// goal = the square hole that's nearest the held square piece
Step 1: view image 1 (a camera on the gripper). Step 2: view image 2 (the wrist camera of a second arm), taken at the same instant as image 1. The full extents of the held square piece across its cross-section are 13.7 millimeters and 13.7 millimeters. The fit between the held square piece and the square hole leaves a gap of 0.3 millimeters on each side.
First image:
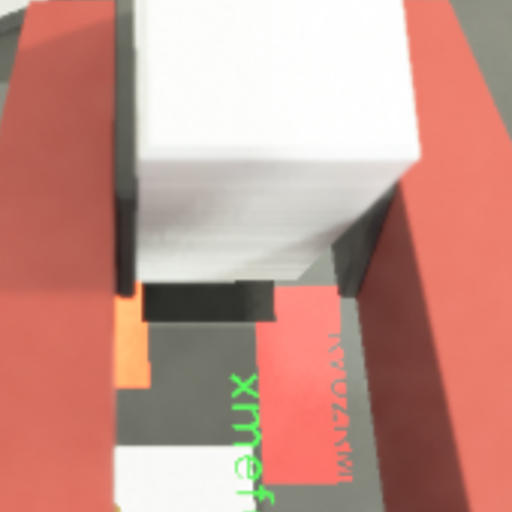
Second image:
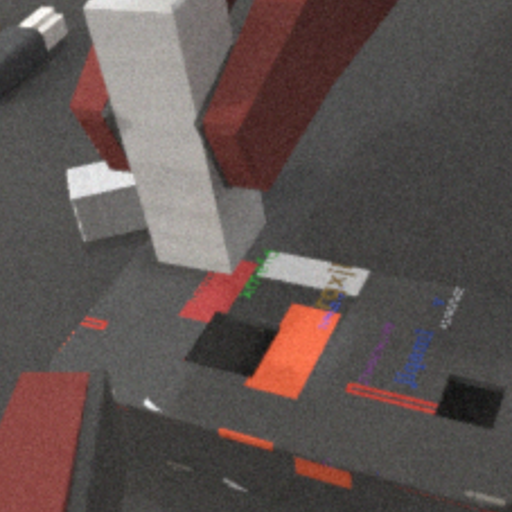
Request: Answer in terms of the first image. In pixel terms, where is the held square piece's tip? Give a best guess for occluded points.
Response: [211, 202]
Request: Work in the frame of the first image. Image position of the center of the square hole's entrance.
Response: [206, 253]
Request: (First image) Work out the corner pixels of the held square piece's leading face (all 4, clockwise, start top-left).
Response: [140, 133], [278, 132], [287, 274], [141, 275]
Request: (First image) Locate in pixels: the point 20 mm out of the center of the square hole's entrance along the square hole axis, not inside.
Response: [211, 220]
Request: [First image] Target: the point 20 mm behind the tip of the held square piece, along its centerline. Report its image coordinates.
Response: [231, 145]
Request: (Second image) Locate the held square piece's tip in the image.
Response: [213, 244]
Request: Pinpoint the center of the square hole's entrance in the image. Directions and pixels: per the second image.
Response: [233, 343]
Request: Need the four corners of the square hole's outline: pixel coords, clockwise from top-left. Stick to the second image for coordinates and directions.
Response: [216, 310], [282, 326], [252, 378], [182, 360]
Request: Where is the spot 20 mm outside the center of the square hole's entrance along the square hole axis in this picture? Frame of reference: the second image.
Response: [218, 262]
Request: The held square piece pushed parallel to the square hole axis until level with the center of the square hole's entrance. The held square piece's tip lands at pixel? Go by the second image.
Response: [231, 346]
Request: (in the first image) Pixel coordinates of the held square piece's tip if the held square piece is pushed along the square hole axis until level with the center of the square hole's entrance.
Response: [205, 245]
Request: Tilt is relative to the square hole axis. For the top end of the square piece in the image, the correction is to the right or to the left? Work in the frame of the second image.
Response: right
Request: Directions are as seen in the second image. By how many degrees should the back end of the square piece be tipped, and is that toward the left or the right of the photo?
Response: 2°, toward the right.
